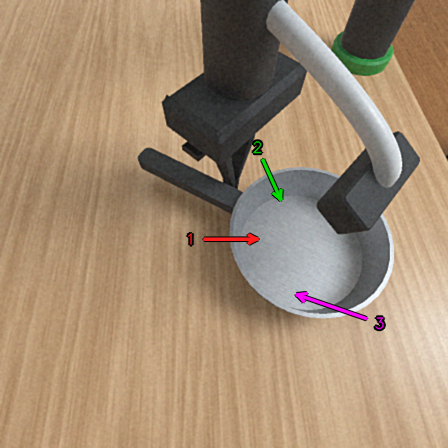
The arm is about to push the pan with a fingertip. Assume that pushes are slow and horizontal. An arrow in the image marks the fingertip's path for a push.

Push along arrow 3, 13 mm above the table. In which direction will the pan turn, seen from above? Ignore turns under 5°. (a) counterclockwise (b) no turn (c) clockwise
c
